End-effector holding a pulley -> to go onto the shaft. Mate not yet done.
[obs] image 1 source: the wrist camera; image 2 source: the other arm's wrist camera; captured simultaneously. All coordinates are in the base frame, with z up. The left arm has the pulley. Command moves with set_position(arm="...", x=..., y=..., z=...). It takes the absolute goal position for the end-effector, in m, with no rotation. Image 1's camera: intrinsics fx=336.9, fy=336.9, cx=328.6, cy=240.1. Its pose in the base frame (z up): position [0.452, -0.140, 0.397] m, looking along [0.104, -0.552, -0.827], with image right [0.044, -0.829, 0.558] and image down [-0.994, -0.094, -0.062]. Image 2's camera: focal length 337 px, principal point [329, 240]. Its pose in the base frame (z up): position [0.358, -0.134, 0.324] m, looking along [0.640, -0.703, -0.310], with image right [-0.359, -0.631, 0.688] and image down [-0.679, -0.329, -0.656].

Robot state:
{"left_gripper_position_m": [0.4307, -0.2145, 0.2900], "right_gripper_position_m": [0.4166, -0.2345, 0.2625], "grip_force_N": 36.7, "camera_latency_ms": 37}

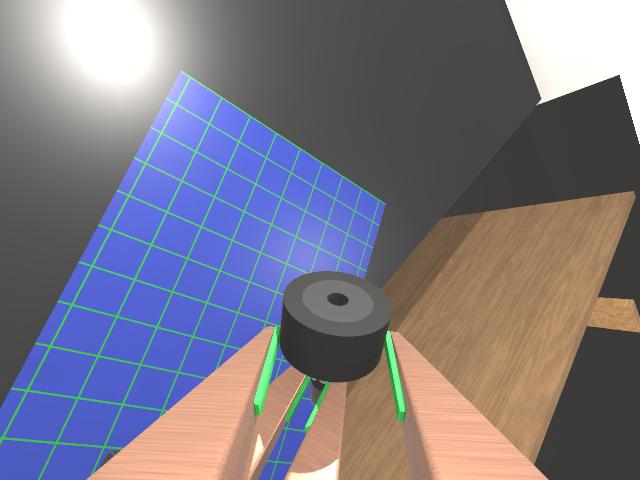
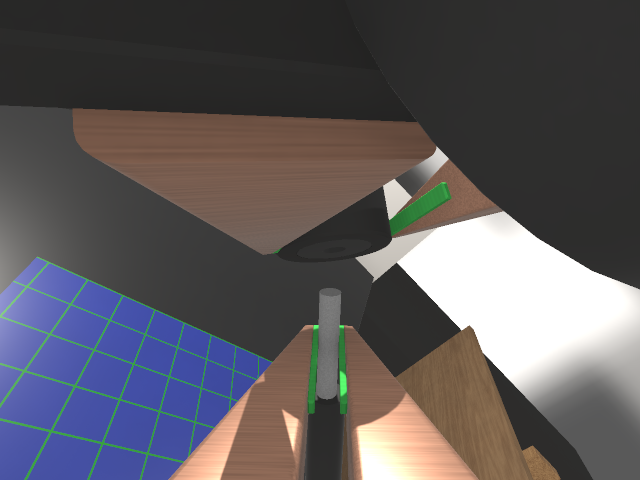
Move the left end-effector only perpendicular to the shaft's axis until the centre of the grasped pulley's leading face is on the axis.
set_position(arm="left", x=0.4320, y=-0.2149, z=0.2893)
